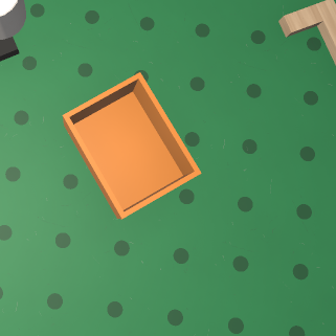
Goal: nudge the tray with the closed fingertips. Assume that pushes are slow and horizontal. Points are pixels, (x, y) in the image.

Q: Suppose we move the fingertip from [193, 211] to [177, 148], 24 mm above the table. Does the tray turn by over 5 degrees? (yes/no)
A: yes

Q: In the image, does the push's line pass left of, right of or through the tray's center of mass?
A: Right of it
